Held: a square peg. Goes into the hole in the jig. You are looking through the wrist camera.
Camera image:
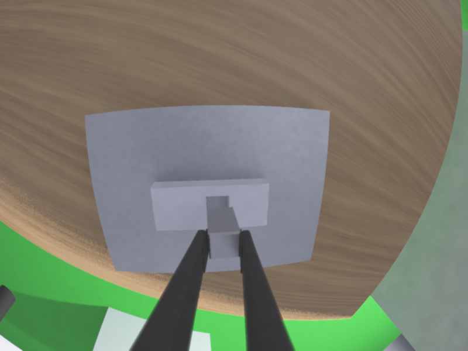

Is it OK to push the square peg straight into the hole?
Yes. It's lined up and straight, so push it straight in.
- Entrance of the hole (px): [217, 206]
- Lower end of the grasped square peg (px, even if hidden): [219, 218]
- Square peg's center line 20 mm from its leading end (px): [222, 234]
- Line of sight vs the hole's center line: 24 deg
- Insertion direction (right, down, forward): [-0.13, -0.27, 0.95]
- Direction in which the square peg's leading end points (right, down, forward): [-0.13, -0.27, 0.95]
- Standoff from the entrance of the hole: 19 mm
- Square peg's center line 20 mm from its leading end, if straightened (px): [222, 234]
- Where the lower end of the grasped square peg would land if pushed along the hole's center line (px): [218, 206]
